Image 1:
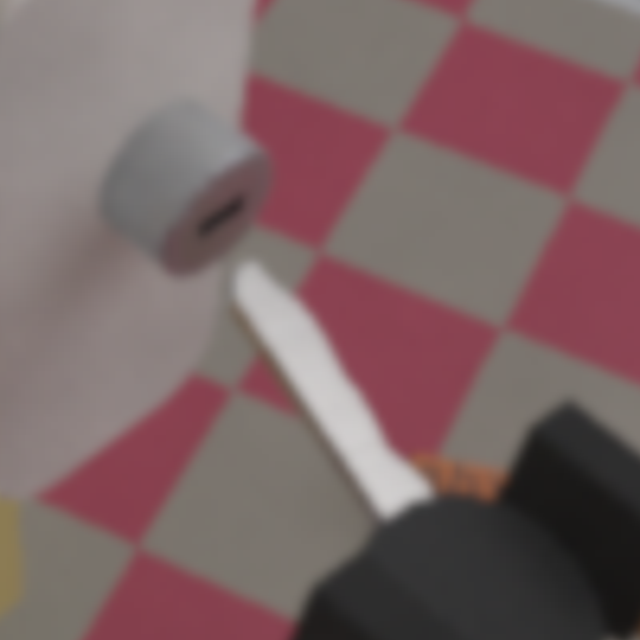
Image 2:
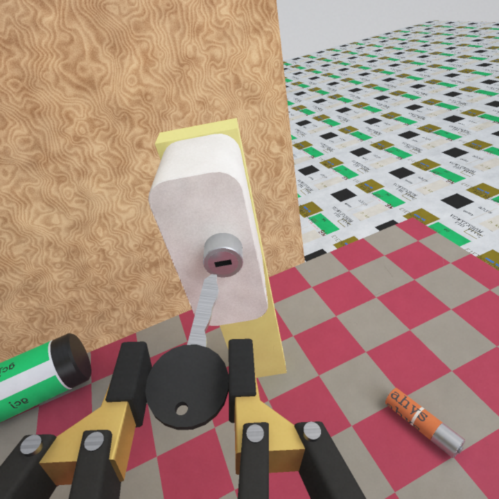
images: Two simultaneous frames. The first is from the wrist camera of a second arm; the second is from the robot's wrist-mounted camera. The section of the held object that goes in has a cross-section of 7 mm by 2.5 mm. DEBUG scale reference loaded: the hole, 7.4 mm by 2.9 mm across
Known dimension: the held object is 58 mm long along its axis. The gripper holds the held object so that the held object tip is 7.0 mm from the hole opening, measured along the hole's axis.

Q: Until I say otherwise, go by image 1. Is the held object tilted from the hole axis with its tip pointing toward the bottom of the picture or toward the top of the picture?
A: Up
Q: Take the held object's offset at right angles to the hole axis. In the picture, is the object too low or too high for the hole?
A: It's too low in the picture.
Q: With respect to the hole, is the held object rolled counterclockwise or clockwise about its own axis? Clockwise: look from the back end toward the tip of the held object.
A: Clockwise
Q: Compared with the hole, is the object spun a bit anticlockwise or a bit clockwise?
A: clockwise
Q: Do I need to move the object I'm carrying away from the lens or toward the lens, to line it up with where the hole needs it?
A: I need to move it away from the lens.
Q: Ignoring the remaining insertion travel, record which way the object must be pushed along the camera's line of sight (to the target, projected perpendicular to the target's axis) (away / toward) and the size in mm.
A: Away, 2 mm
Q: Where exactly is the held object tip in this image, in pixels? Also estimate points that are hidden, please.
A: (242, 272)
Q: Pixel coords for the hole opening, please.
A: (220, 216)
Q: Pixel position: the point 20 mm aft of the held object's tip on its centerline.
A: (342, 419)
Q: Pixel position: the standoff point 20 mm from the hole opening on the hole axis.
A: (353, 323)
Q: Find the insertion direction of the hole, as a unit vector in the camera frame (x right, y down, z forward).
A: [-0.70, -0.60, 0.38]
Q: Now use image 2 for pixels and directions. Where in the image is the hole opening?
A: (223, 263)
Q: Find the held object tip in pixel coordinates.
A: (214, 276)
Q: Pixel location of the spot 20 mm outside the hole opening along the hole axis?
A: (222, 296)
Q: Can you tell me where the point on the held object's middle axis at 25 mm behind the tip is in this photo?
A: (201, 330)
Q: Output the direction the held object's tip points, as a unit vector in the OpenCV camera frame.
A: [0.11, -0.75, 0.66]
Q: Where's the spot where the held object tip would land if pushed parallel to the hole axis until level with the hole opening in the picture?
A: (214, 265)
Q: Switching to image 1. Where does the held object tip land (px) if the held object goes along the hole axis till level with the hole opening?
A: (196, 235)
